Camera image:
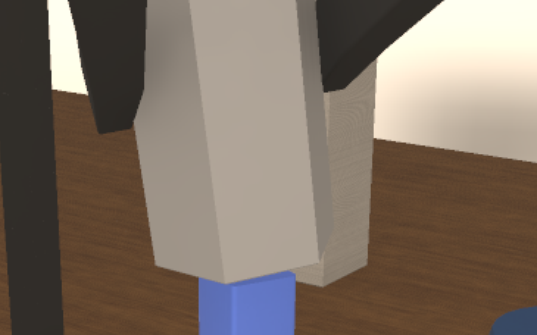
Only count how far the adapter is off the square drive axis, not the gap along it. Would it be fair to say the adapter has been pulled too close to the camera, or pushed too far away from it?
pulled
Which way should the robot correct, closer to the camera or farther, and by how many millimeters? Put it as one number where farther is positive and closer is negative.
+6.5 mm
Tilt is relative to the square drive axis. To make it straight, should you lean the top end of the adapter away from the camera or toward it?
away
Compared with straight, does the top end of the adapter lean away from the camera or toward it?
toward
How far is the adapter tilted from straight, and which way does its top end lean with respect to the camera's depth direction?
4.4 degrees, top end toward the camera
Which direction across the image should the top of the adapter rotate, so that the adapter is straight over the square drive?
Right
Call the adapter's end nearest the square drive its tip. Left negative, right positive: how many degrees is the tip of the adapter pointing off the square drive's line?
6.8°
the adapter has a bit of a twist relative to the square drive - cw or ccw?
cw
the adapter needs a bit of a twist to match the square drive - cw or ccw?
ccw
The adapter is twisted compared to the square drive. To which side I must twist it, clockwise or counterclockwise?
Counterclockwise
